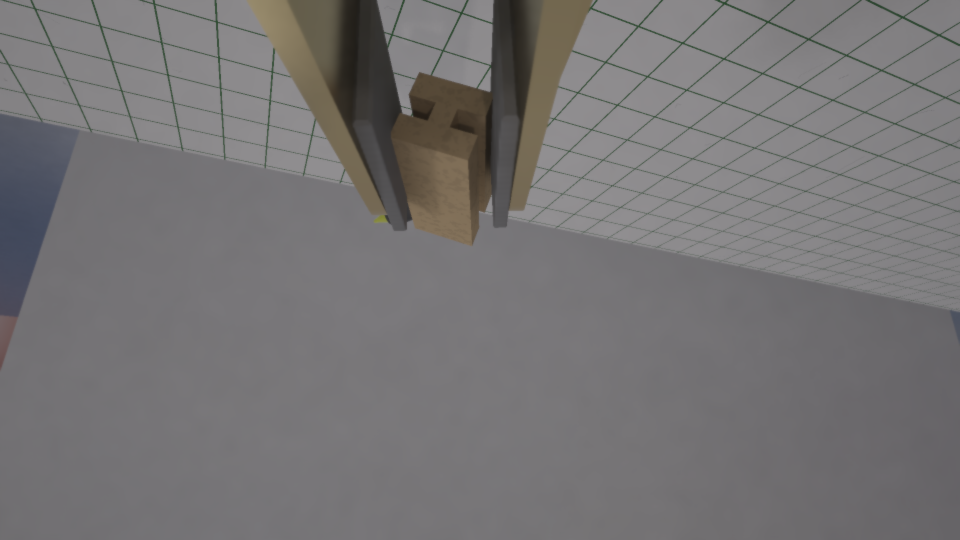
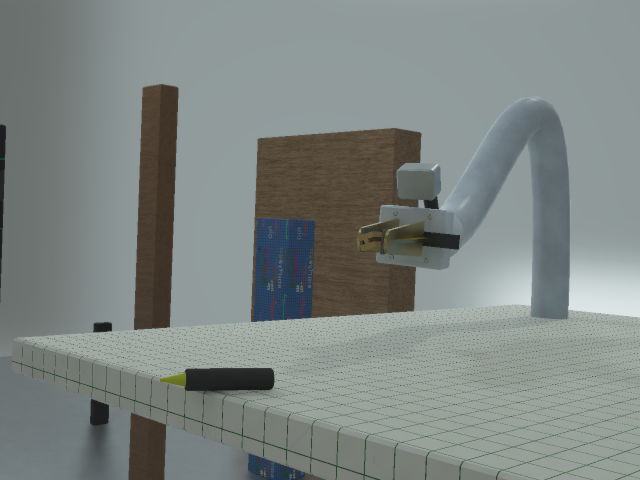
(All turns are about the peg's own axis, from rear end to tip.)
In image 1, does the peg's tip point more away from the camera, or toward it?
Away
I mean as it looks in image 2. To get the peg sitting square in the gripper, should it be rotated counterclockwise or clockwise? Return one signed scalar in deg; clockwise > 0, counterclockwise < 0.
21.1
